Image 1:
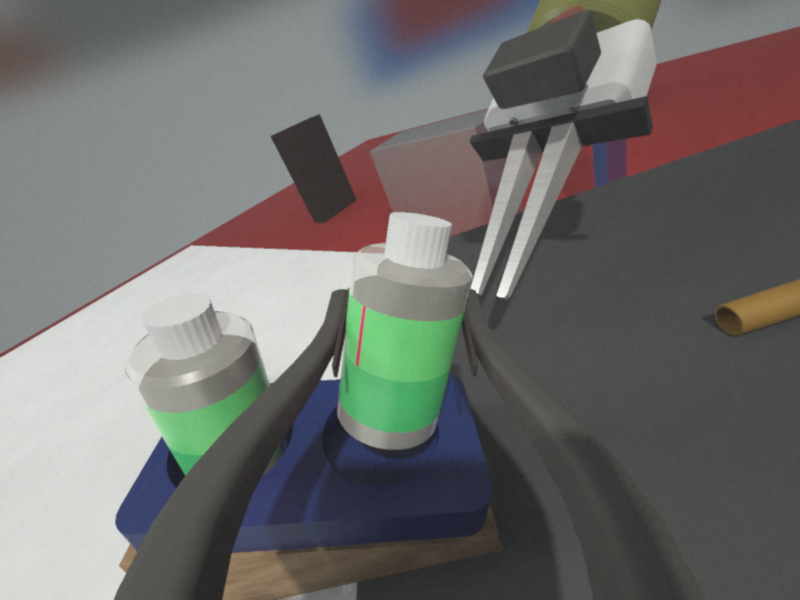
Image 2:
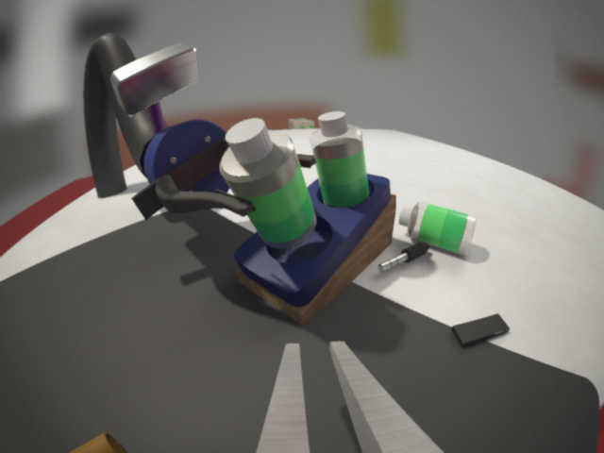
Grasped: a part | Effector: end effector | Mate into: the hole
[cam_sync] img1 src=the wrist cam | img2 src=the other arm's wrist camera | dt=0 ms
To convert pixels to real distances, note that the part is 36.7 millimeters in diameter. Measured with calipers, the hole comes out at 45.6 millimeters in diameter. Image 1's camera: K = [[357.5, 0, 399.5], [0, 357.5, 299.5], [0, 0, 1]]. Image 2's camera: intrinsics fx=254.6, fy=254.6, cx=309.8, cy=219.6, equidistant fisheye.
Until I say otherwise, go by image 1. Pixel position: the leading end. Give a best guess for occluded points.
[386, 415]
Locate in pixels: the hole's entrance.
[380, 429]
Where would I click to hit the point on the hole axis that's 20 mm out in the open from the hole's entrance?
[377, 393]
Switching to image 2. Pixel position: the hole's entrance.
[298, 236]
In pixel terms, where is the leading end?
[287, 224]
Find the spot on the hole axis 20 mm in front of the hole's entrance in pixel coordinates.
[290, 213]
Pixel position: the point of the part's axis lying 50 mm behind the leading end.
[261, 166]
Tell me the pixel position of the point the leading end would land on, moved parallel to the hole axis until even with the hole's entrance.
[292, 238]
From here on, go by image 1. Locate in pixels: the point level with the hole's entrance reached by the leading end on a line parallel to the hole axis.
[388, 435]
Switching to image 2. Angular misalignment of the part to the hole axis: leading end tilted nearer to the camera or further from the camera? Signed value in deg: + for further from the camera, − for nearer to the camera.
+14
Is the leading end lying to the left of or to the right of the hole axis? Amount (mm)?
Left, 3.9 mm
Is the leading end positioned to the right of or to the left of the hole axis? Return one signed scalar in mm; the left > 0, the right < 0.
+3.9
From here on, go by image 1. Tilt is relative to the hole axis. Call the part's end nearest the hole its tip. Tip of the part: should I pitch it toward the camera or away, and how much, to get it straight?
Away, 9°
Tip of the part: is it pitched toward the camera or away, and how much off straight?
Toward, 9°
